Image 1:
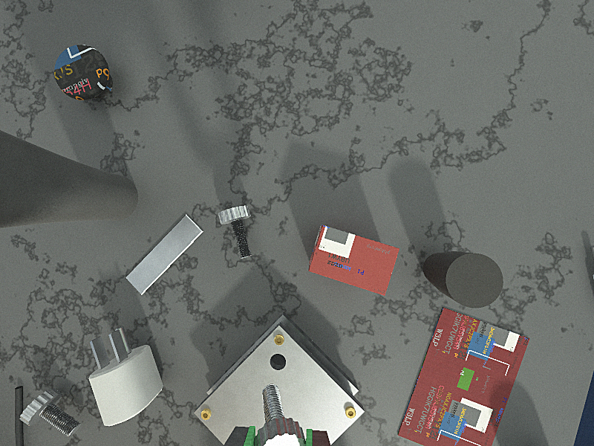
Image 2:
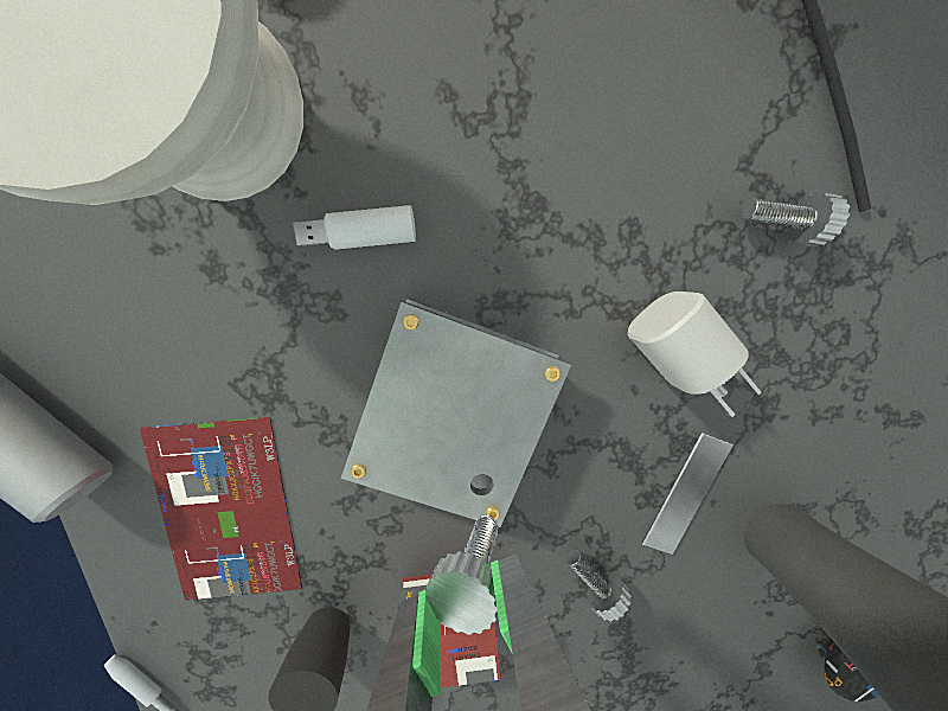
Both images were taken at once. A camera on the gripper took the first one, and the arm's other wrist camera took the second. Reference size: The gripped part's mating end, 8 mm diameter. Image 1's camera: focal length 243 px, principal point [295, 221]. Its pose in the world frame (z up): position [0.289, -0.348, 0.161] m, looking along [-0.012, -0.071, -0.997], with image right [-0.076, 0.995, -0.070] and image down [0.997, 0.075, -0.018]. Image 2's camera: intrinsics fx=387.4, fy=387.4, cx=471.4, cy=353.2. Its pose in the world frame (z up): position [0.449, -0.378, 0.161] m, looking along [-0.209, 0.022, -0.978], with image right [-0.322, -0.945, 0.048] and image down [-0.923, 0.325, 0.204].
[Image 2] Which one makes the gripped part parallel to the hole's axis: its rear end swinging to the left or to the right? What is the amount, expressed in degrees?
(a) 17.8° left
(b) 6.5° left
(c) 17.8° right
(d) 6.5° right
c

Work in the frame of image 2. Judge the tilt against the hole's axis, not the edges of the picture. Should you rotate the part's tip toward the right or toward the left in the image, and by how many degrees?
Toward the left, 17.8°
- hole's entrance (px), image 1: [277, 361]
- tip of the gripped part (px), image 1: [270, 391]
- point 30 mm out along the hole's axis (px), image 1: [268, 399]
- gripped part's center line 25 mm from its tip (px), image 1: [278, 442]
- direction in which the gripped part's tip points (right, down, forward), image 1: [-0.22, -0.08, 0.97]
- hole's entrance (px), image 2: [481, 484]
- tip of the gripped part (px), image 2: [487, 525]
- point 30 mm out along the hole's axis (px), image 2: [488, 535]
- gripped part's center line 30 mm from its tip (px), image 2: [461, 599]
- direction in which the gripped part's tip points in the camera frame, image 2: [0.26, -0.22, 0.94]
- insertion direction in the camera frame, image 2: [-0.05, -0.20, 0.98]
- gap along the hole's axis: 24.9 mm
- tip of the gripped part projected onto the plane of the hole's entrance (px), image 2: [481, 485]
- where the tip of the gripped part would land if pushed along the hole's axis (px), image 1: [277, 361]
